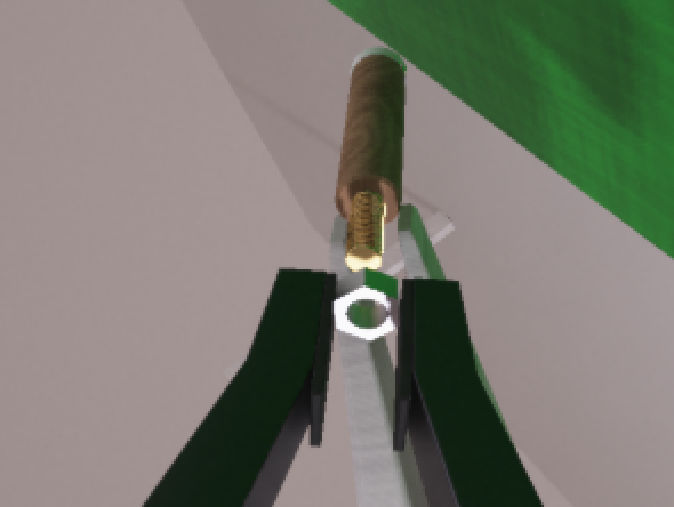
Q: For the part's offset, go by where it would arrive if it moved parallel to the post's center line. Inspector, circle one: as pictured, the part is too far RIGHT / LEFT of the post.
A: Right

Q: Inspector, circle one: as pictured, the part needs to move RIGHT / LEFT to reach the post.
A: Left

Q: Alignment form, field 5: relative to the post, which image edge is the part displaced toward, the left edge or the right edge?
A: Right edge
